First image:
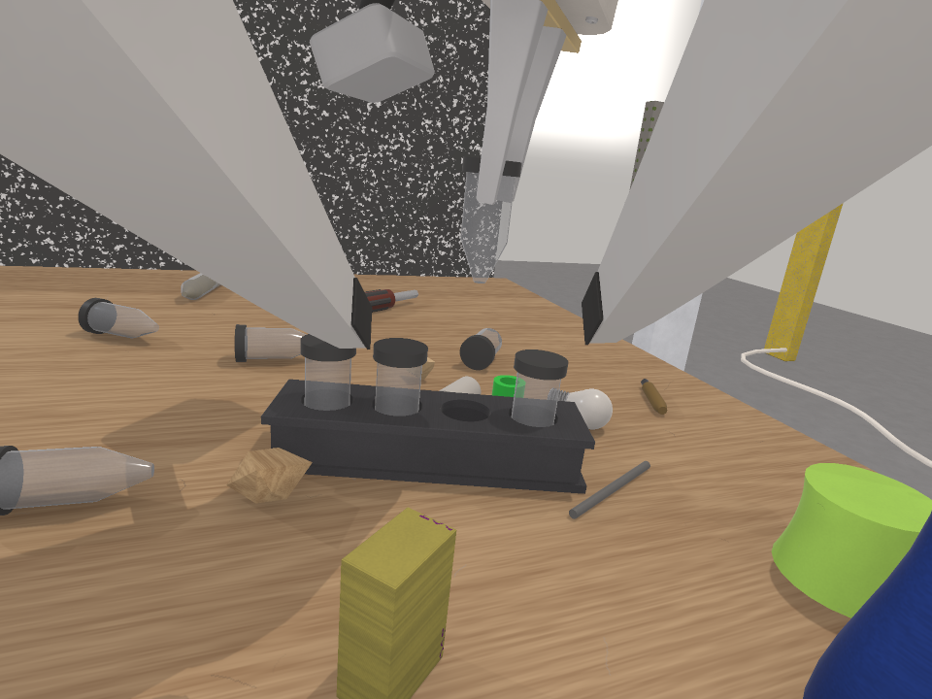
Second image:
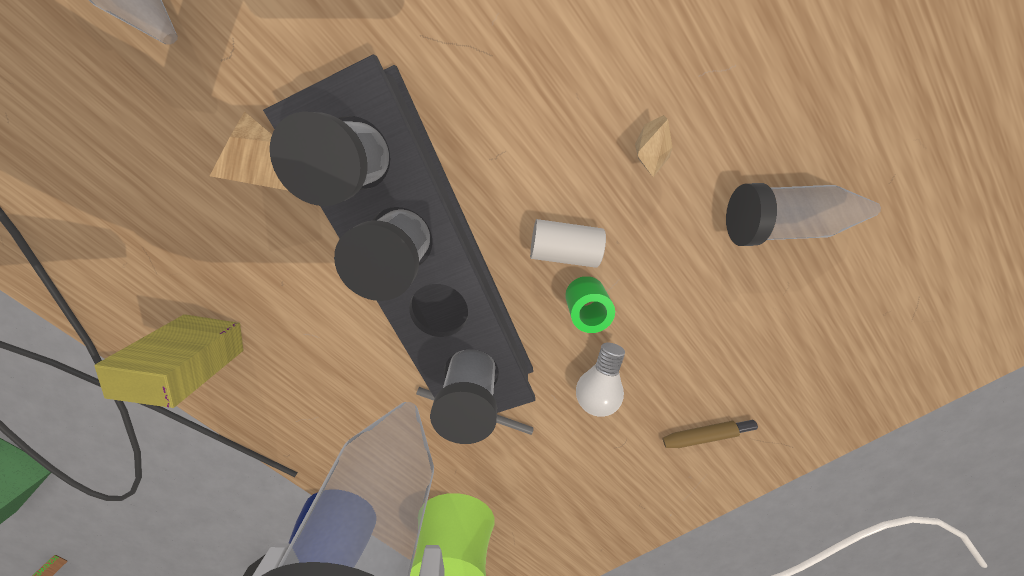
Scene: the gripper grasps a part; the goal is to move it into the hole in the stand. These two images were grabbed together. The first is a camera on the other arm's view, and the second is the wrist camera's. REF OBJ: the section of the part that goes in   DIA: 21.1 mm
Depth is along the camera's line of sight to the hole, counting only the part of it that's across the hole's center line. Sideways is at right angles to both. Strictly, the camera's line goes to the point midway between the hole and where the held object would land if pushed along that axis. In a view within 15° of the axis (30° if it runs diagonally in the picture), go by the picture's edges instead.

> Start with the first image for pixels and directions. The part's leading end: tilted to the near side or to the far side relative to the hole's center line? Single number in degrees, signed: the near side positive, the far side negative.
0
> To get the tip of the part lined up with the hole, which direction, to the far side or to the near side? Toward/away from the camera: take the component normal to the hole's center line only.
near side
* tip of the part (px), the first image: [479, 282]
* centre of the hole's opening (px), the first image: [465, 410]
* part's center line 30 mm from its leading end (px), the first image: [486, 215]
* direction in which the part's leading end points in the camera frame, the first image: [-0.10, 0.95, 0.30]
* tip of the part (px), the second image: [408, 409]
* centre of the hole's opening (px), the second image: [438, 311]
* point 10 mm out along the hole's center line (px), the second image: [434, 322]
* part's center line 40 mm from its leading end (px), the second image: [350, 563]
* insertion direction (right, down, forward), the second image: [0.01, -0.40, 0.91]
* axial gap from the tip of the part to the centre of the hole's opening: 63 mm
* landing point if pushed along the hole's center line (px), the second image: [446, 308]
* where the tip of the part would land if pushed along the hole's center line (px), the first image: [465, 407]
